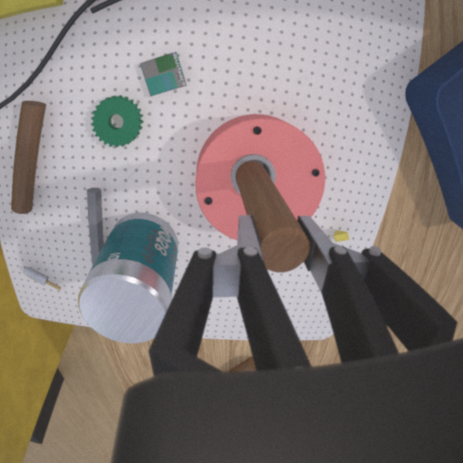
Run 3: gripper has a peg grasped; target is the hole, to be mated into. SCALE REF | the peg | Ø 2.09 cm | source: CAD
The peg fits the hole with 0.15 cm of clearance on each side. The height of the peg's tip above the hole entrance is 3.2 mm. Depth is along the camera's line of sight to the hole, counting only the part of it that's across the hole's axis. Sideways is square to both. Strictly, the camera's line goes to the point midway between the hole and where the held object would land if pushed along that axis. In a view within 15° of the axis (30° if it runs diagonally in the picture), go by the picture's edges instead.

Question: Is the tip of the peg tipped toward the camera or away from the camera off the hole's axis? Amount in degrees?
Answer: 0°
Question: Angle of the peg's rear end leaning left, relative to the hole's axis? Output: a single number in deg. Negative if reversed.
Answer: 0
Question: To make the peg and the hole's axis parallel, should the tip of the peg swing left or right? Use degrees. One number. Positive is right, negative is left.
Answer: 0
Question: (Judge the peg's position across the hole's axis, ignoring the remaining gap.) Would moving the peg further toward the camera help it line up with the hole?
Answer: No
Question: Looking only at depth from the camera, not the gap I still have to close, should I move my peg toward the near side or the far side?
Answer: Toward the far side.
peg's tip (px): [250, 175]
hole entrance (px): [253, 177]
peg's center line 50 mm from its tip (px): [264, 204]
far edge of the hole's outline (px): [260, 191]
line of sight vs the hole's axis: 20°
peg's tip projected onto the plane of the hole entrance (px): [250, 174]
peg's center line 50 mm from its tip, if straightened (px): [264, 204]
